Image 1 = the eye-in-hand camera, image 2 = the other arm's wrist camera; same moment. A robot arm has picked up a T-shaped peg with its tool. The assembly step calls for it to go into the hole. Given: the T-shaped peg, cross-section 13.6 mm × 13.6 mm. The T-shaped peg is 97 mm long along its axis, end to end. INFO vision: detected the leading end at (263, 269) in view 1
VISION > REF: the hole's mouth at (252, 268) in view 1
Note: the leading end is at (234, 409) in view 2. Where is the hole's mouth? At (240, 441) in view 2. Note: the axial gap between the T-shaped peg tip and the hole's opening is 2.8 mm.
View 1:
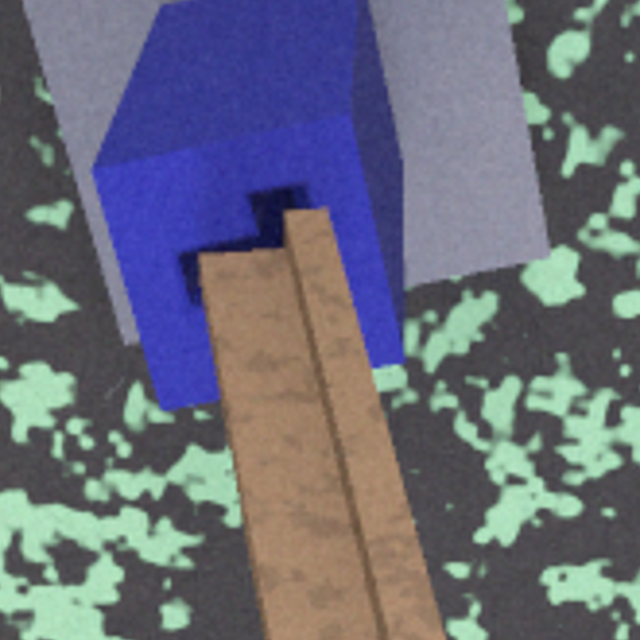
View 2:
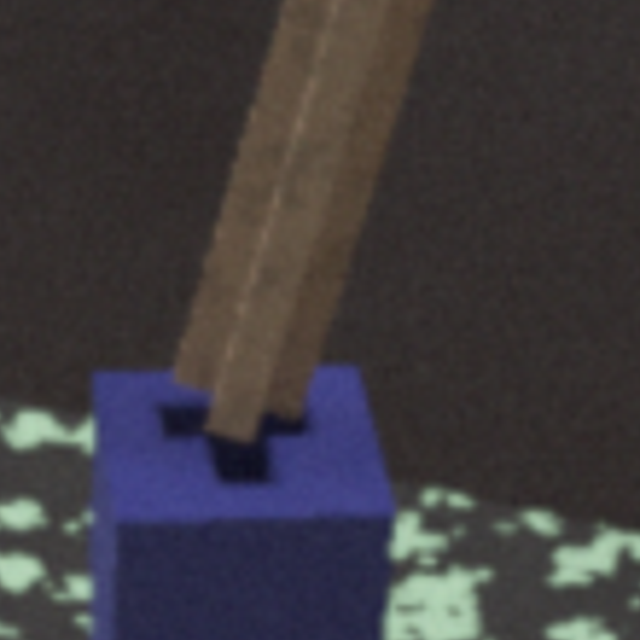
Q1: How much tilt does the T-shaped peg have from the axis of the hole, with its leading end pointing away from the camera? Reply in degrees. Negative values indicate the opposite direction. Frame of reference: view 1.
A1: -11
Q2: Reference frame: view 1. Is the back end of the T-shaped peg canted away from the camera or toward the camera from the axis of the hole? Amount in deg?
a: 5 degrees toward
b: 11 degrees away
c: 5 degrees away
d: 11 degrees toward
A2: b
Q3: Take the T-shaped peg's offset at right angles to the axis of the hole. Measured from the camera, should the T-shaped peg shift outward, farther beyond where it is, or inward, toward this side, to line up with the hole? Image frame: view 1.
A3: Outward
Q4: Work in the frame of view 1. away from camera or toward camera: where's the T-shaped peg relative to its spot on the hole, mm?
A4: toward camera, 1.2 mm
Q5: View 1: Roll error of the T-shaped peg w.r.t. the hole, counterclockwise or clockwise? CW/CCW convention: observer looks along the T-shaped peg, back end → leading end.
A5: clockwise
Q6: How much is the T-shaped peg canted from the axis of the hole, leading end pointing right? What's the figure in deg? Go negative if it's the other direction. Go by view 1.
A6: -12
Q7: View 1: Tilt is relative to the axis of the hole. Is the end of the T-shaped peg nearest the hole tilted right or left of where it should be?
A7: left
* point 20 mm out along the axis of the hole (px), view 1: (240, 336)
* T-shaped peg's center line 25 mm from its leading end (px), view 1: (294, 406)
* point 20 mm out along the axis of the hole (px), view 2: (248, 271)
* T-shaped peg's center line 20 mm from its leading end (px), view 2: (288, 233)
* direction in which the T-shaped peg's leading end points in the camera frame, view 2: [-0.24, 0.83, 0.50]
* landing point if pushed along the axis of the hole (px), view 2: (233, 432)
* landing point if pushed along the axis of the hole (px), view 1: (265, 260)
